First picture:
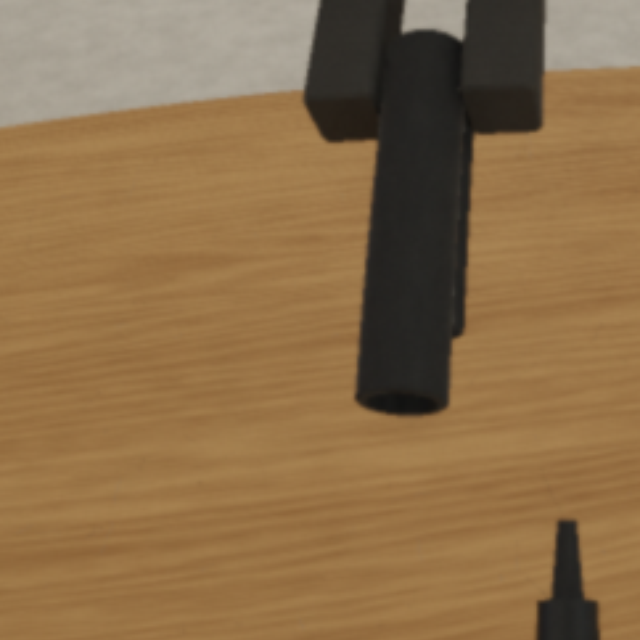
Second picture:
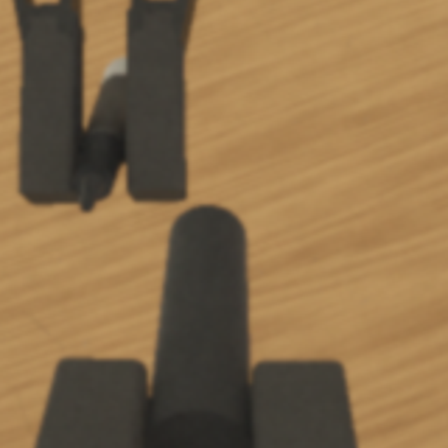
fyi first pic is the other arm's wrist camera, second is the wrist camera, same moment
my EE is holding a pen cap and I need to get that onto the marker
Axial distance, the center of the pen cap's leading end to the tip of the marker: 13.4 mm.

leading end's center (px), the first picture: x=401, y=404
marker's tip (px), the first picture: x=567, y=520
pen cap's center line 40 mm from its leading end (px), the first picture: x=423, y=108
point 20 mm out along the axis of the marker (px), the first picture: x=566, y=350
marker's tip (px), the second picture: x=86, y=206
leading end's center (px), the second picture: x=208, y=238
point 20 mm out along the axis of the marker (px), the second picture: x=68, y=267
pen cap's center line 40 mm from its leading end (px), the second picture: x=200, y=403
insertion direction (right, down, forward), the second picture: [-0.01, -0.26, 0.96]
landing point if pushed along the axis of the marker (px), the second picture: x=209, y=199
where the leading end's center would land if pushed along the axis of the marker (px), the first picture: x=396, y=518
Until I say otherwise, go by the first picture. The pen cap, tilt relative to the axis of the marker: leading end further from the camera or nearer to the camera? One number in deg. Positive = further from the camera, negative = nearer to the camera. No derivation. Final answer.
0
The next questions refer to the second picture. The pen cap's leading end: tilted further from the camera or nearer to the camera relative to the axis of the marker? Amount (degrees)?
0 degrees
